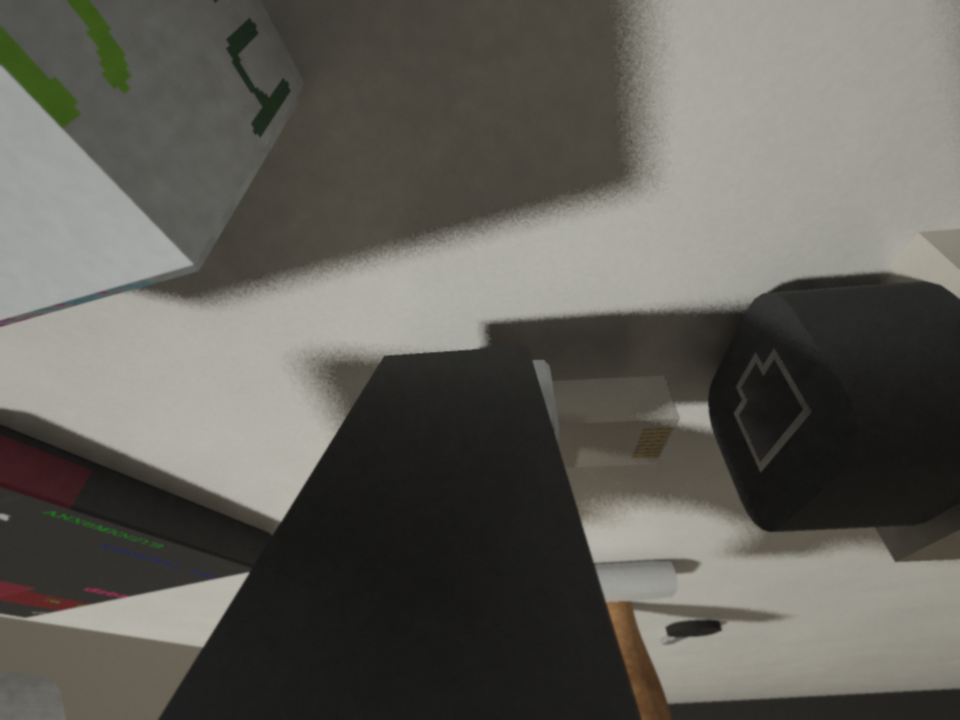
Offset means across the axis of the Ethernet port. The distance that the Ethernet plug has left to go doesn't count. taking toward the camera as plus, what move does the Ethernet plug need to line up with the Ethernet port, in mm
+5 mm
